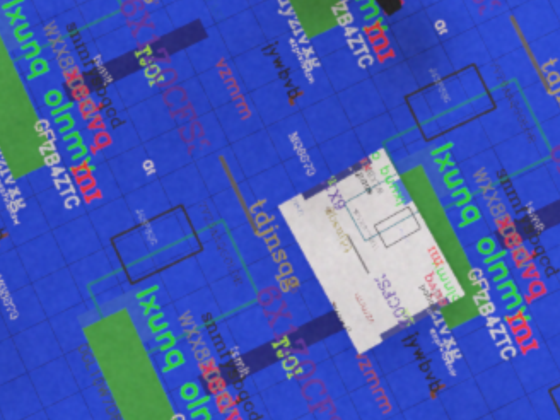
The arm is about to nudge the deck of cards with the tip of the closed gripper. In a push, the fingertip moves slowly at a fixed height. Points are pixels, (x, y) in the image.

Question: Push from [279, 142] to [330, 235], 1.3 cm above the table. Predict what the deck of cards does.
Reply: It slides, and turns counterclockwise by about 15° (seen from above).

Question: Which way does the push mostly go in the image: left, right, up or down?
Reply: down
